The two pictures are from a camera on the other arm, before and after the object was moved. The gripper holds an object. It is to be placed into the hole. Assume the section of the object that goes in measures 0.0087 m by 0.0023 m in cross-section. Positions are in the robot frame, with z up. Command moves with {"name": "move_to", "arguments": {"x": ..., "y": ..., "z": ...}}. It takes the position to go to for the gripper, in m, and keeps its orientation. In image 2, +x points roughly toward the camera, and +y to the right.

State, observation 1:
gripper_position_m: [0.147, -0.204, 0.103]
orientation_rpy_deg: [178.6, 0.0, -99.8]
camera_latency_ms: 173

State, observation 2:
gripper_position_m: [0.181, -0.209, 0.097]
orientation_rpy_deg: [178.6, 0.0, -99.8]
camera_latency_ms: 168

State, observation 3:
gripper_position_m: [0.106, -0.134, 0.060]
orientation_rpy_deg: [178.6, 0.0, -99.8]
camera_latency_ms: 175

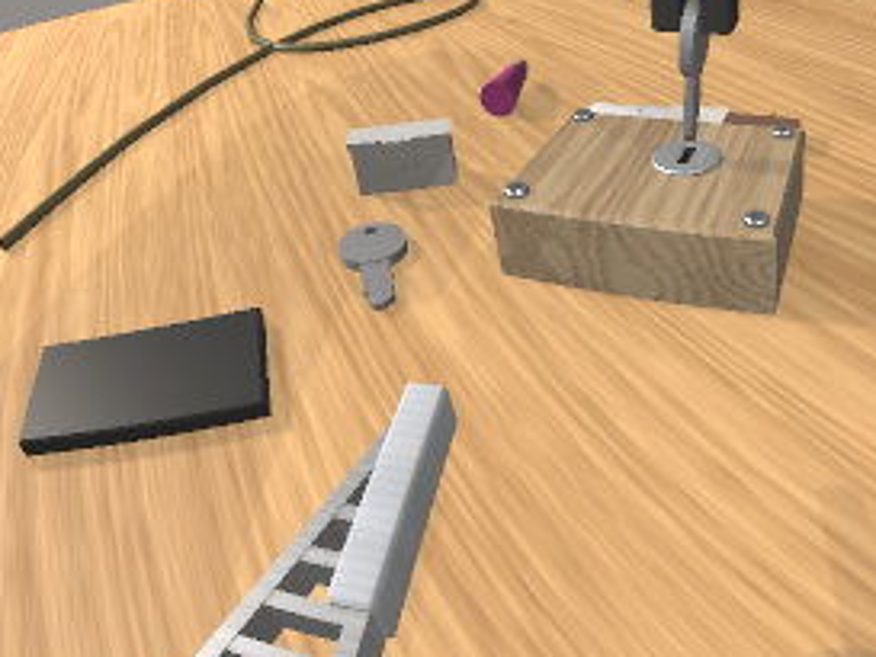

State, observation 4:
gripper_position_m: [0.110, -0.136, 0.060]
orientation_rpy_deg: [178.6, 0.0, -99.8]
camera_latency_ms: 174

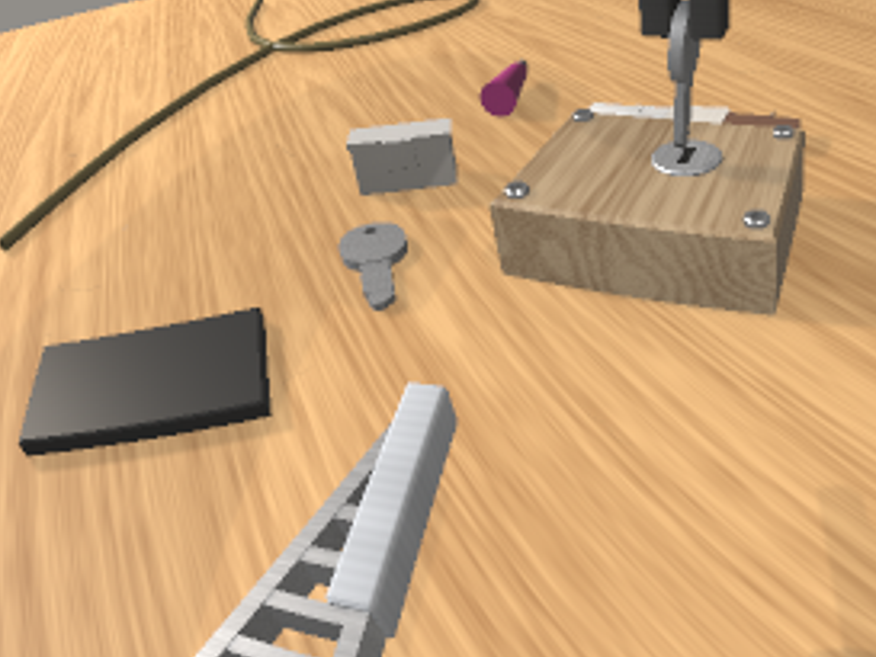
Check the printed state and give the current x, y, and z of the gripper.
[0.110, -0.136, 0.060]
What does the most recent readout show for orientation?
[178.6, 0.0, -99.8]
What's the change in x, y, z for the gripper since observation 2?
[-0.071, 0.073, -0.037]
